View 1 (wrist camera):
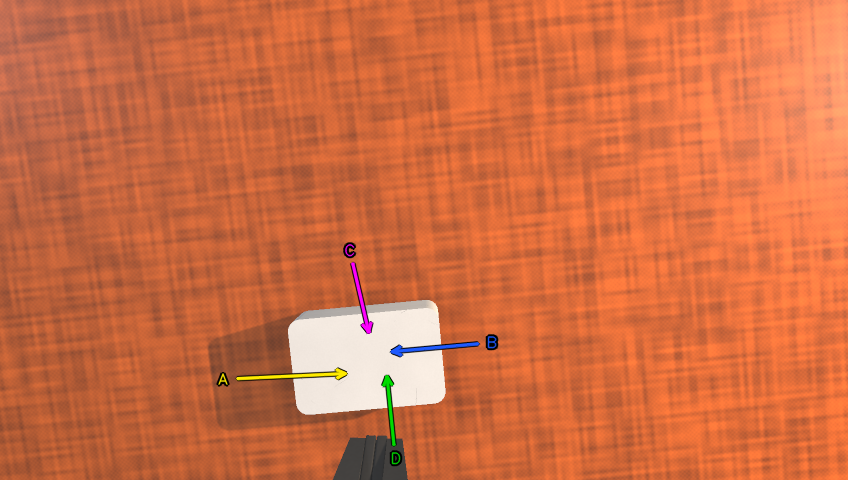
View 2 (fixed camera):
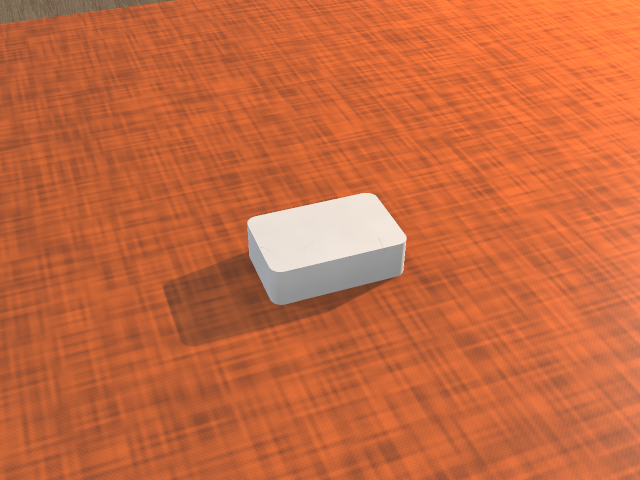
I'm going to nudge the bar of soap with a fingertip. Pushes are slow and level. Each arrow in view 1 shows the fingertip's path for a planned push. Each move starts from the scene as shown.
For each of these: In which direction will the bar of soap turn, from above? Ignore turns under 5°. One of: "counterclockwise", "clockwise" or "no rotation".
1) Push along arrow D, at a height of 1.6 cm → counterclockwise
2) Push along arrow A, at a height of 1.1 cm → counterclockwise
